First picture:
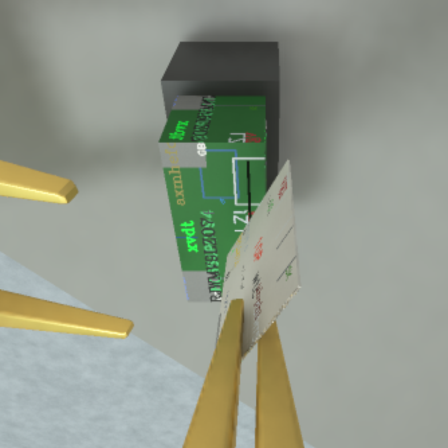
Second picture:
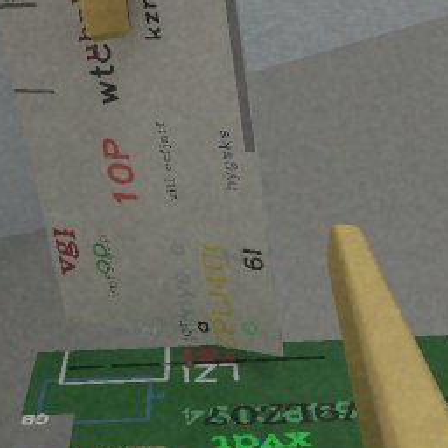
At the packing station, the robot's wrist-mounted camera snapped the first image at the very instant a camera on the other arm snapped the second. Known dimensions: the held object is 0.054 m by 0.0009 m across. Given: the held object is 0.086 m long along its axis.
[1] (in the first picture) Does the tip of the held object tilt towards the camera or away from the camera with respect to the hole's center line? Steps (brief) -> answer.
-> If it were straight, the held object would be seen about 33° from end-on
It's seen about 28° from end-on
Its rear end leans 33 - 28 = 5° towards the camera, so its tip points away from the camera
Answer: away
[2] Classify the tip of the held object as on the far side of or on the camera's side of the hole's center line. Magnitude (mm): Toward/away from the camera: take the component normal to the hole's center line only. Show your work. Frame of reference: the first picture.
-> The first picture: tip at [256, 211], hole at [249, 216]
The second picture: tip at [168, 336], hole at [196, 362]
Let g be the gap along the axis, d the offset away from the first picture's camera, and s the offset to the right in the first picture
s ≈ 2.7 mm
In the first picture it looks -2.2 mm out along the axis: 0.56 g + 0.83 d - 0.01 s = -2.2
In the second picture it looks 5.8 mm out along the axis: 0.85 g - 0.05 d + 0.52 s = 5.8
Solving: g = 4.8 mm, d = -5.9 mm
Answer: camera's side, 5.9 mm
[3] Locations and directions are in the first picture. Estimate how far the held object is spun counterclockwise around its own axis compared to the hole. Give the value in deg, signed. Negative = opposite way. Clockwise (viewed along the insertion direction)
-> -31
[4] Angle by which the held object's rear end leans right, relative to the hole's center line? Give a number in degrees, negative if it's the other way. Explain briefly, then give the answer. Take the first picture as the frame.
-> Tip at [256, 211]
50 mm back along its center line: [252, 278]
If it were straight, that would be at [252, 288]
The difference has a component of 0.6 px left
At about 2.79 px/mm, that's 0.6 / 2.79 = 0.2 mm
Its rear end leans asin(0.2 / 50) = 0° that way
Answer: 0
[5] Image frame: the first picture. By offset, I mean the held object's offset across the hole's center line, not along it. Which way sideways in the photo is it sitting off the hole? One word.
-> right
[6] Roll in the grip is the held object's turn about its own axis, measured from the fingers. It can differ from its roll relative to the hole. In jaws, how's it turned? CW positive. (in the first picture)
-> +31°
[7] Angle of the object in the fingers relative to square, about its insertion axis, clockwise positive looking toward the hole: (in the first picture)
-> +31°
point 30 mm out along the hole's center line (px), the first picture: [247, 257]
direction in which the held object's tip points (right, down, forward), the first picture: [0.00, -0.64, 0.77]
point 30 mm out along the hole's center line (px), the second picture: [189, 233]
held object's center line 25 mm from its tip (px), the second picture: [148, 230]
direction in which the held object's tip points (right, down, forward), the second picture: [0.16, 0.90, 0.40]
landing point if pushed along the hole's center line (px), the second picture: [169, 356]
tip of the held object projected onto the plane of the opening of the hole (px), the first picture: [256, 205]
